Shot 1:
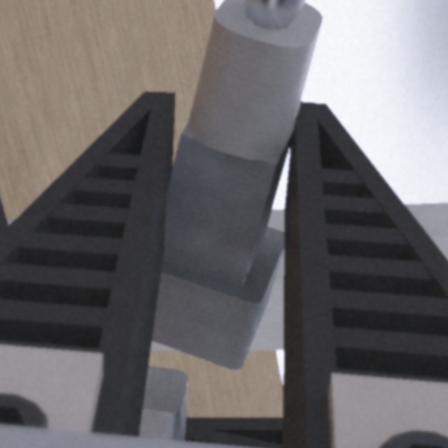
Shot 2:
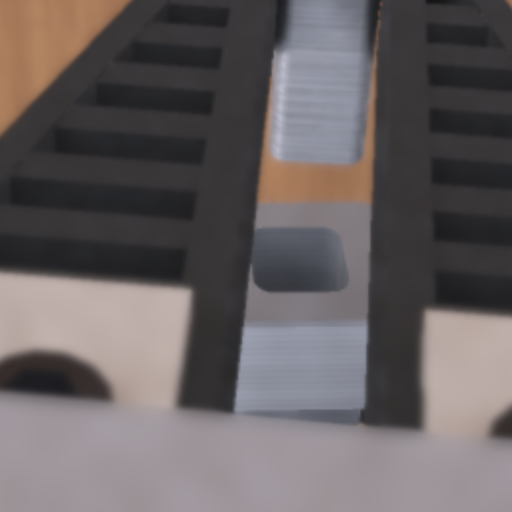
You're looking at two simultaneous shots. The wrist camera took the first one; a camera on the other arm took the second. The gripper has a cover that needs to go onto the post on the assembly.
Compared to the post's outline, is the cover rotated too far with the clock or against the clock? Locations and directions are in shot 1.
with
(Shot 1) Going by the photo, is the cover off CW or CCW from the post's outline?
It's off 7° CW.
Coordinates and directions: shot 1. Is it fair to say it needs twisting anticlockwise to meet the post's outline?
Yes
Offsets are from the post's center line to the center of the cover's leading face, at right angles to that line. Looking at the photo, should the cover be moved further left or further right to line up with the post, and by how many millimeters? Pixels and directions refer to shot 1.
Further left, 3 mm
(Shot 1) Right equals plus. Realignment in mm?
-3 mm
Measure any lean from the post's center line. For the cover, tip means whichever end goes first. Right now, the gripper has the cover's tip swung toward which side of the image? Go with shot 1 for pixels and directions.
Left
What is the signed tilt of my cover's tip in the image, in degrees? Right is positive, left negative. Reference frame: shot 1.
-9°
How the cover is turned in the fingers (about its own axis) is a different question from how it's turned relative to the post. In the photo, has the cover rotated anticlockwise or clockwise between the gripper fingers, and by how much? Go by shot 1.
It has rotated 12° clockwise between the fingers.
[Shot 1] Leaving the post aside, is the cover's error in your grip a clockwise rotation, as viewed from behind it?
Yes
